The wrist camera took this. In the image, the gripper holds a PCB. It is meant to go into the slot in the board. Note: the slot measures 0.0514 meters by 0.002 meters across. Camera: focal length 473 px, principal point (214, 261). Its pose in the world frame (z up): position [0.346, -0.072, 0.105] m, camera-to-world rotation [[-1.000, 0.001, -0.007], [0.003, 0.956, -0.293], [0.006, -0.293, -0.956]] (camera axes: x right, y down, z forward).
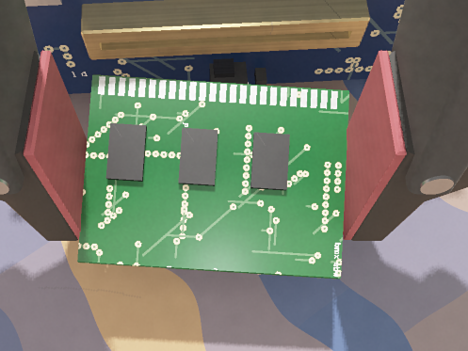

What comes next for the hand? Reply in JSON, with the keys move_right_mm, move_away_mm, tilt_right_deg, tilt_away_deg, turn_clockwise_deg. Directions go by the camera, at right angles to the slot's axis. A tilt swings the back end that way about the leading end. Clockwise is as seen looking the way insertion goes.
{"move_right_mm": 1.8, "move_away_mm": -0.5, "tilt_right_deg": 8, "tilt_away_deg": -13, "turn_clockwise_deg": 0}

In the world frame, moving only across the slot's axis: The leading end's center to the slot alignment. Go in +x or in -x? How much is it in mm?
-x, 2 mm

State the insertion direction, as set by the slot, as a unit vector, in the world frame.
[0.06, -1.00, 0.00]

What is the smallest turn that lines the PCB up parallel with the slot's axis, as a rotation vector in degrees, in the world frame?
[13, 1, 7]
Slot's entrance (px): (226, 40)
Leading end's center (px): (220, 83)
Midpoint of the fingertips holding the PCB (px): (214, 198)
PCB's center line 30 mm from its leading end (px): (211, 232)
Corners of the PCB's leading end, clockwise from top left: (95, 74), (346, 90), (344, 93), (97, 77)
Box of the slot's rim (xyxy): [99, 30, 351, 50]
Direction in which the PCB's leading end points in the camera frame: [0.06, -1.00, 0.06]
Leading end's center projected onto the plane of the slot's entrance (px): (217, 43)
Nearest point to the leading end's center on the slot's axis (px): (229, 81)
